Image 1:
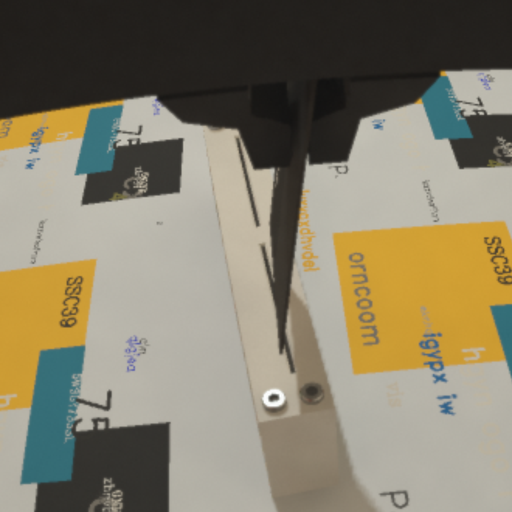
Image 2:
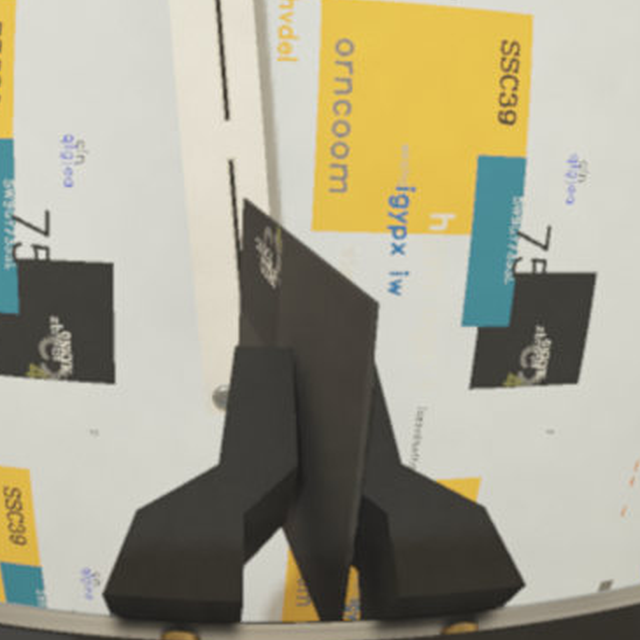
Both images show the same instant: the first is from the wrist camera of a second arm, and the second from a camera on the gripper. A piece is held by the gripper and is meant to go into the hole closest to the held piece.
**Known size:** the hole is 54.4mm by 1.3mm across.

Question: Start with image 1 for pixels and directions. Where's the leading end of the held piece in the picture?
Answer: [275, 283]
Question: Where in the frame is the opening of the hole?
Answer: [276, 303]
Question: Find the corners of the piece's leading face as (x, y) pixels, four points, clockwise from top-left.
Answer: [269, 226], [272, 226], [282, 351], [279, 351]
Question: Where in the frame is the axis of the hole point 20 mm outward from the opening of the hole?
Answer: [270, 253]
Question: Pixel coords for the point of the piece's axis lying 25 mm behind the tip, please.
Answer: [282, 212]
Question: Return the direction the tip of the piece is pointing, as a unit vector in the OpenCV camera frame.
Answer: [-0.13, 0.63, 0.77]
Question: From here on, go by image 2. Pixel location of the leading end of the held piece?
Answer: [240, 309]
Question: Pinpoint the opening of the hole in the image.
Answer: [239, 265]
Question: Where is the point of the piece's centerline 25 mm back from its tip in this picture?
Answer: [261, 345]
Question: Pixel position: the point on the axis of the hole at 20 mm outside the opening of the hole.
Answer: [240, 288]
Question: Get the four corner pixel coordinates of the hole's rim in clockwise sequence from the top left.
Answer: [228, 164], [233, 164], [249, 359], [244, 359]
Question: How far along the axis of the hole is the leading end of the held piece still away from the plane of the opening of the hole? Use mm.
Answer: 14.7 mm
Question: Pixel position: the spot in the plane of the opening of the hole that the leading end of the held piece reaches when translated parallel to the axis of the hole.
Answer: [240, 291]
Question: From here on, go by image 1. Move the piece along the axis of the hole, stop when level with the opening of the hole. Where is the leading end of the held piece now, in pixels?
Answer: [279, 320]
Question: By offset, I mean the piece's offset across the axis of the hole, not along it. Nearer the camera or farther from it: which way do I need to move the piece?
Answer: Farther from it.
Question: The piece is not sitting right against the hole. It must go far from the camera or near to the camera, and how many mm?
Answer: Far from the camera, by 7.0 mm.
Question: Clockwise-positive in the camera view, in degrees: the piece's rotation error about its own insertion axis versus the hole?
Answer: 6°
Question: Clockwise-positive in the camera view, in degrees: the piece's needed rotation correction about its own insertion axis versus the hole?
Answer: -6°
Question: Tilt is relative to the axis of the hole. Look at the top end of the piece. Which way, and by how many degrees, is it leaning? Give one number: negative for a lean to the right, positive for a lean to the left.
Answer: -9°
